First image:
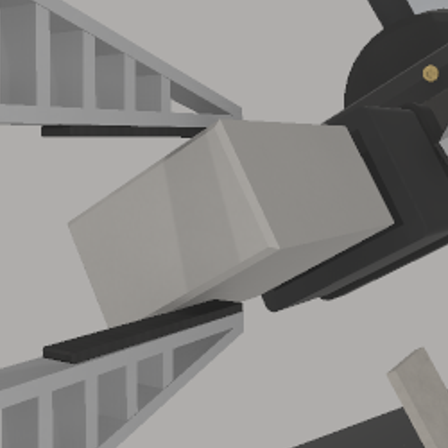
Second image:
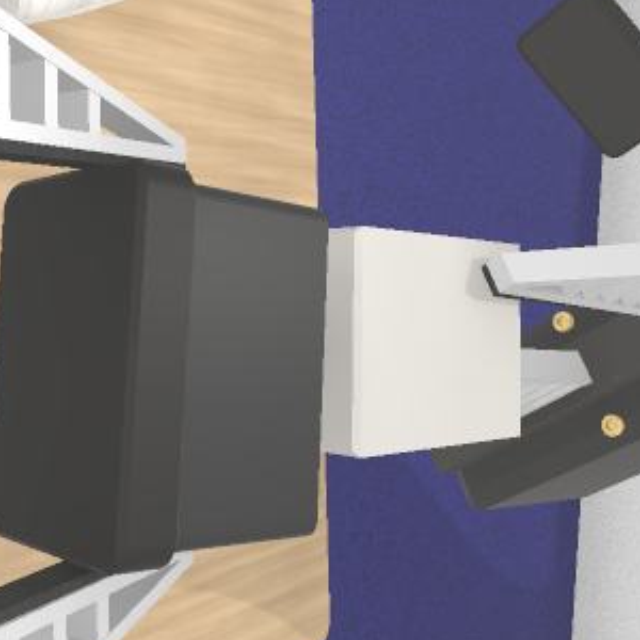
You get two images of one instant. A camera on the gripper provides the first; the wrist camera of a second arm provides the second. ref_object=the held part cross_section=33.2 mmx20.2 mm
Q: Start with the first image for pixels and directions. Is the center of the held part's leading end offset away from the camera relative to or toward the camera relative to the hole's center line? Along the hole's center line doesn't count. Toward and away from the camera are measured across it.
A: Toward
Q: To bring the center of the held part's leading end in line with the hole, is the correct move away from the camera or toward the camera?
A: Away
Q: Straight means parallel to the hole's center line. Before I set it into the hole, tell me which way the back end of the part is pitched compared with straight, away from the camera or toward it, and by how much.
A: Toward the camera by 3°
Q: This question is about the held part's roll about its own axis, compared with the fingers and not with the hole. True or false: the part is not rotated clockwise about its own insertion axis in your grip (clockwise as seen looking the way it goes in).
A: True
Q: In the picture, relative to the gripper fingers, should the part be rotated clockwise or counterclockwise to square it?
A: It should be rotated clockwise.
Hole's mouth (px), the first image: (314, 212)
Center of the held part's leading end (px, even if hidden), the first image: (302, 213)
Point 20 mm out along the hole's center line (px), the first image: (261, 221)
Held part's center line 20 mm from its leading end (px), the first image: (247, 222)
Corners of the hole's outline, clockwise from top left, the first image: (236, 202), (357, 128), (404, 224), (274, 291)
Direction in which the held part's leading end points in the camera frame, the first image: [0.50, 0.00, 0.87]
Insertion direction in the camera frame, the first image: [0.54, 0.00, 0.84]
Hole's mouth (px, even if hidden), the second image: (249, 365)
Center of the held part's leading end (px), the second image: (306, 339)
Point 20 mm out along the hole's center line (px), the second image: (345, 369)
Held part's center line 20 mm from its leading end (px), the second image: (390, 338)
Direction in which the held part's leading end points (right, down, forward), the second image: [-0.74, -0.06, -0.67]
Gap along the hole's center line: 0.0125 m
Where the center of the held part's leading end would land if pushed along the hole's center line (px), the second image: (245, 334)
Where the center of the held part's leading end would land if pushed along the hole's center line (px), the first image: (333, 208)
